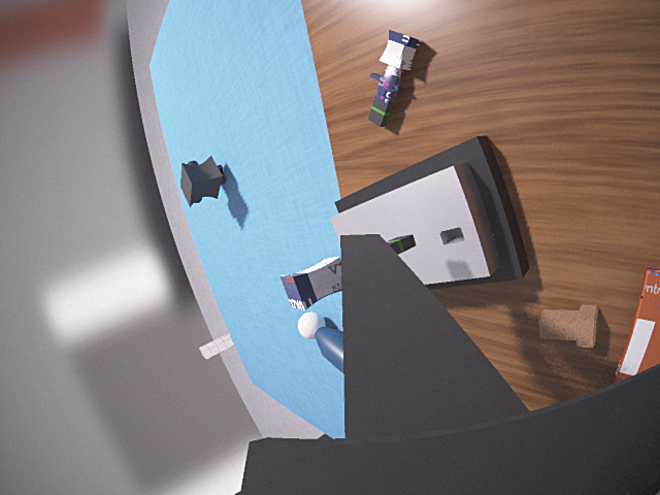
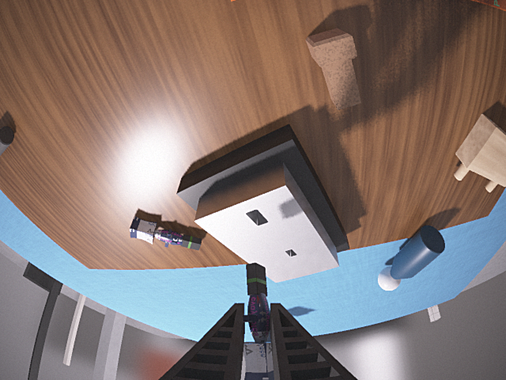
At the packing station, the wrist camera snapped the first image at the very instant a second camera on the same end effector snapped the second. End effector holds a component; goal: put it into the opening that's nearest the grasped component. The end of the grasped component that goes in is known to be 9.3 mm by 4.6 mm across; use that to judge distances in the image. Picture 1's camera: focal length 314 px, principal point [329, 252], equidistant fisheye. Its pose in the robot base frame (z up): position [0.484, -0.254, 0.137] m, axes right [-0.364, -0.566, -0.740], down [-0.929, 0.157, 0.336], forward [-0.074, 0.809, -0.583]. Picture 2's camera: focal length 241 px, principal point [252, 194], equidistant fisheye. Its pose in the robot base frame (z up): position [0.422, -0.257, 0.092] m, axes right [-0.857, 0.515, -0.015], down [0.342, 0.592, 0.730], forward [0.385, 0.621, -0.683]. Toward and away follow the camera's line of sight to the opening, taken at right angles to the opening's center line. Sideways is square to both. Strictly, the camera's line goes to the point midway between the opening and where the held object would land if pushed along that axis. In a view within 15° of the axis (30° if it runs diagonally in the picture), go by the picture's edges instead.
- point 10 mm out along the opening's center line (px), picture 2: [257, 237]
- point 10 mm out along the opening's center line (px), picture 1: [439, 244]
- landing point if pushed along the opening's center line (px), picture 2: [256, 231]

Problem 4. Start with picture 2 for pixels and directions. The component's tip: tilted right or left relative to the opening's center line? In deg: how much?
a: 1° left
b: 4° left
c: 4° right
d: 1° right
b
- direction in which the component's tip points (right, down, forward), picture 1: [0.83, -0.34, 0.43]
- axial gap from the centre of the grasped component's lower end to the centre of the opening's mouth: 17.8 mm
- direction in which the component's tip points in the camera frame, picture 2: [-0.06, -0.83, 0.56]
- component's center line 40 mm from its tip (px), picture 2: [262, 361]
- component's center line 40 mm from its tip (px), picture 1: [316, 282]

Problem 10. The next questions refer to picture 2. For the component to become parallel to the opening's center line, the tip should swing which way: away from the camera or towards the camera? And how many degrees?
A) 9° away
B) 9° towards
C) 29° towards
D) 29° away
A

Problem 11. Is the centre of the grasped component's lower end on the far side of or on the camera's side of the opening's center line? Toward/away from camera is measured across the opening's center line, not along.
far side

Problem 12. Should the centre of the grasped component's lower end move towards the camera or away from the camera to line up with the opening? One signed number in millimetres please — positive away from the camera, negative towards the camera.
-10.1
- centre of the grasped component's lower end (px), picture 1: [407, 241]

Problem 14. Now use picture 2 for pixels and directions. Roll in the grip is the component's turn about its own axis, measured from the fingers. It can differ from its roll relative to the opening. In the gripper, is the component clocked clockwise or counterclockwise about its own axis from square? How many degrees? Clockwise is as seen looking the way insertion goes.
counterclockwise, 28°
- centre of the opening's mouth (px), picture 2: [257, 217]
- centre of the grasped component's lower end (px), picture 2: [255, 265]
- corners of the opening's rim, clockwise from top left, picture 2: [244, 213], [256, 208], [269, 222], [257, 226]
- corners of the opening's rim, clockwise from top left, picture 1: [439, 232], [460, 226], [465, 240], [443, 245]
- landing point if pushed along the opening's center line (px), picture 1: [431, 227]
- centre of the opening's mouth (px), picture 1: [451, 236]

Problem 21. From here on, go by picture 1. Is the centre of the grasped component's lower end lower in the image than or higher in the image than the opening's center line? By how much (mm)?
higher, 7.4 mm
